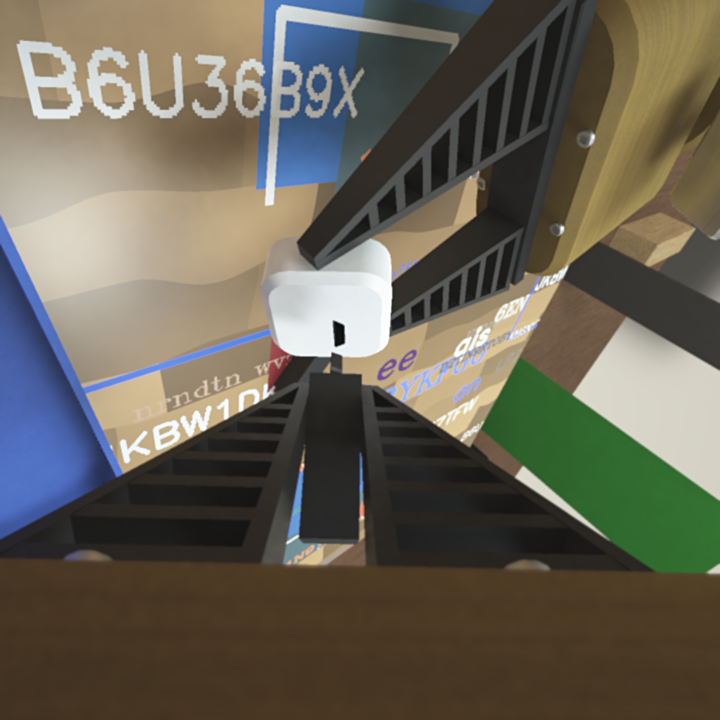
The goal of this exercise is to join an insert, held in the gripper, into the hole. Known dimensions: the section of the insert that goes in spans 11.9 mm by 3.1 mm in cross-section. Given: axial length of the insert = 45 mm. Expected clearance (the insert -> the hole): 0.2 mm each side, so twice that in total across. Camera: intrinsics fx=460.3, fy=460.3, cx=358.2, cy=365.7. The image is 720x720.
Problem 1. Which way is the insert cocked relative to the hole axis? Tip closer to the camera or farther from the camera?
Closer

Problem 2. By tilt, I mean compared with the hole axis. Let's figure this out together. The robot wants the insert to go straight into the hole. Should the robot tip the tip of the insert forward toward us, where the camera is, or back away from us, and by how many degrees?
Back away from us, 10 degrees.

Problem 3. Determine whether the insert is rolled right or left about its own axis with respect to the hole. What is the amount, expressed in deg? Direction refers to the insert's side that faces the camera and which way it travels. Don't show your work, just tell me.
Right, 3°

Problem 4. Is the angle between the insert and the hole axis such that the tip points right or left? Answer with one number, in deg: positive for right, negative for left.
-1

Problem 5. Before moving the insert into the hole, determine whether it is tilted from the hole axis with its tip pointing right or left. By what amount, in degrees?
Left, 1°

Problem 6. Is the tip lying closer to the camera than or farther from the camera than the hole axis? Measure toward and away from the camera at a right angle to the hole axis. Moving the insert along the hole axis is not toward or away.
Closer

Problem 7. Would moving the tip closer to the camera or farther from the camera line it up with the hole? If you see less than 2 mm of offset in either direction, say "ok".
Farther

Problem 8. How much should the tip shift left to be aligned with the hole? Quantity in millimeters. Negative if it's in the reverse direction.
0

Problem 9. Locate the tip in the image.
(336, 361)

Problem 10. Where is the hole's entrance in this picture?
(339, 334)

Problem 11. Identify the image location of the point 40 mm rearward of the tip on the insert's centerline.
(330, 517)

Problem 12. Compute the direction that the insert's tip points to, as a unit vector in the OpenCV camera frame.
[0.02, -0.90, 0.43]

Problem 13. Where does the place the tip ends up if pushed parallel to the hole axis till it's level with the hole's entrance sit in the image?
(339, 328)

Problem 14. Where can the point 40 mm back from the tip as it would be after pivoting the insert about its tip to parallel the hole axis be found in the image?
(327, 509)
